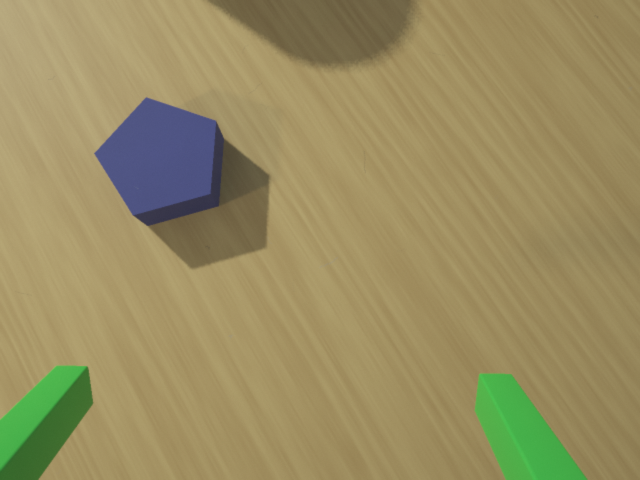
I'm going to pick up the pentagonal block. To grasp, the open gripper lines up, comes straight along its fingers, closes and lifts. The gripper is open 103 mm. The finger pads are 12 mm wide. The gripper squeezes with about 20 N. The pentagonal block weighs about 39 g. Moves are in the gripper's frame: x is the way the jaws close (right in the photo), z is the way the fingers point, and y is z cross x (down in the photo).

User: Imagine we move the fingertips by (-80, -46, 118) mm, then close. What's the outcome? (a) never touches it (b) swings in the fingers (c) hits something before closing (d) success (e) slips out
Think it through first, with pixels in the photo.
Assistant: Open fingertips: (17, 151) and (240, 154)
Their height above the table: 18 mm
Way in: clear.
The fingers overlap it by 6 mm from their tips.
Width at the pads: 54 mm
Once gripped, the pads press on it head-on.
Weight: about 39 g
Center of mass: (166, 163)
The pads can hold that.
Answer: d

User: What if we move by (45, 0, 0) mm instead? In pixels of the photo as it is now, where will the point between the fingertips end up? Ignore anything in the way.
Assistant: (452, 392)

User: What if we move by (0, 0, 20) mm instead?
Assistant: (288, 351)

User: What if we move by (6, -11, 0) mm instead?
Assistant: (306, 353)
